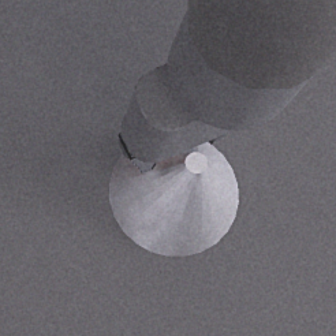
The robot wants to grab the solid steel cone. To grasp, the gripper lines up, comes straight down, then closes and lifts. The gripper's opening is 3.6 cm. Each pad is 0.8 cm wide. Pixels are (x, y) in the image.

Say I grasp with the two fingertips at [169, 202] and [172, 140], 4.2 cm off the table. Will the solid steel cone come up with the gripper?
No.
